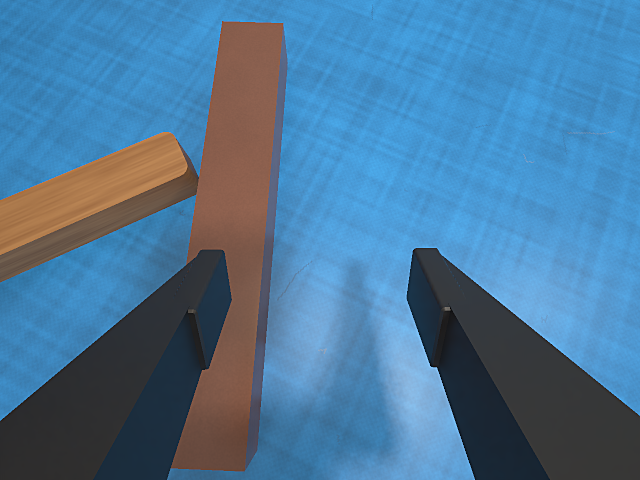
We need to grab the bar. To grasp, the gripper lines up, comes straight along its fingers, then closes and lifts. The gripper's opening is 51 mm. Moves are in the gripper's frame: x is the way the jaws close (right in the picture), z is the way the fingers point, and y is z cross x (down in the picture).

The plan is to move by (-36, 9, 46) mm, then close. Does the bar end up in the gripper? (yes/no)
yes
